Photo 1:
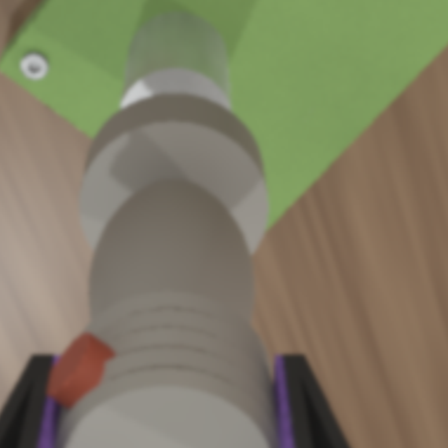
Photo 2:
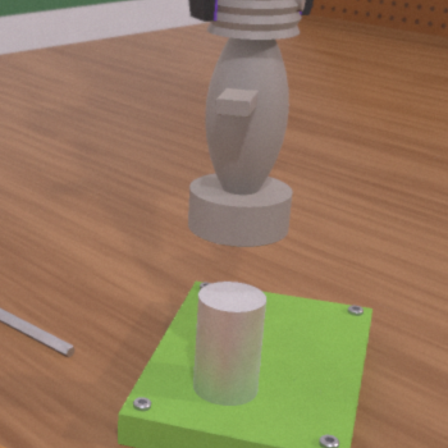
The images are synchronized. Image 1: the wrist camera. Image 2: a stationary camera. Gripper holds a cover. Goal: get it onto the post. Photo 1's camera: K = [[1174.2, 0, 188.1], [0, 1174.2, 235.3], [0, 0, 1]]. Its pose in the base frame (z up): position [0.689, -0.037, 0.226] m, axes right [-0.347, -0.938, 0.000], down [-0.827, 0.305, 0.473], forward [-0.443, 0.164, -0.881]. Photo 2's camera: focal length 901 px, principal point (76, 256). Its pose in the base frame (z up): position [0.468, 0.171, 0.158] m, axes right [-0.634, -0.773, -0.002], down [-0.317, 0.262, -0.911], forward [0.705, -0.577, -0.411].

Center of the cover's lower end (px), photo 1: (174, 176)
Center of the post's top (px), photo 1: (175, 122)
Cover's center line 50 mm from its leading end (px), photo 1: (169, 361)
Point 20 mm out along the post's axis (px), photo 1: (174, 172)
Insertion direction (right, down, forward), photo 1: [0.00, -0.47, 0.88]
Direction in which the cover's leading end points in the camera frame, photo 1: [0.00, -0.47, 0.88]
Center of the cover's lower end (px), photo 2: (237, 227)
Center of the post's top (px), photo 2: (232, 296)
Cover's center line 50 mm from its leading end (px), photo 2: (251, 44)
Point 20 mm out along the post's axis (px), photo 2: (237, 231)
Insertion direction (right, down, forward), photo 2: [0.00, 0.91, 0.41]
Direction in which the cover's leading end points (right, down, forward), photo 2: [0.00, 0.91, 0.41]
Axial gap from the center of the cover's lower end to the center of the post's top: 21.3 mm
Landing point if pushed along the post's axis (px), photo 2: (232, 296)
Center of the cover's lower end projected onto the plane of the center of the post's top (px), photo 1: (175, 122)
